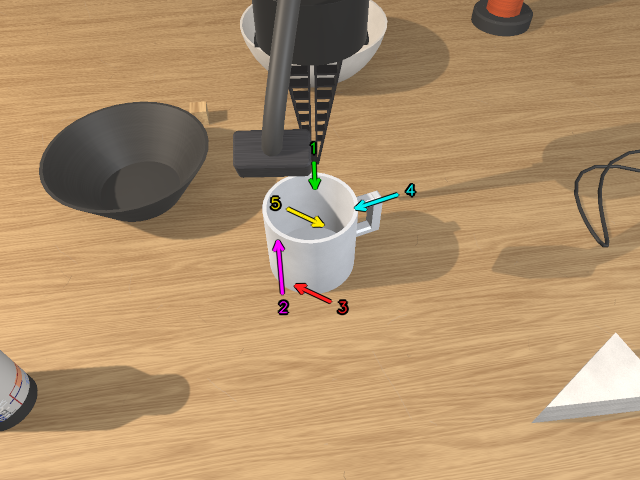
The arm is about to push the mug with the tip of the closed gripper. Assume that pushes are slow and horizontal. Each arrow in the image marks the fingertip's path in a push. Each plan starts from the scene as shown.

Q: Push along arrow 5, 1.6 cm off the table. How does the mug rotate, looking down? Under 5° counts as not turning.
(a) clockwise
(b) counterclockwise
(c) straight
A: a

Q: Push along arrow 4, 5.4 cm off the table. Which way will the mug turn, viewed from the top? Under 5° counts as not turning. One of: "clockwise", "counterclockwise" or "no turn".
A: no turn

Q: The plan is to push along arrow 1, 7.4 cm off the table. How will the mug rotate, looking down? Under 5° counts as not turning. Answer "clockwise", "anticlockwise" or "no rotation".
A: no rotation
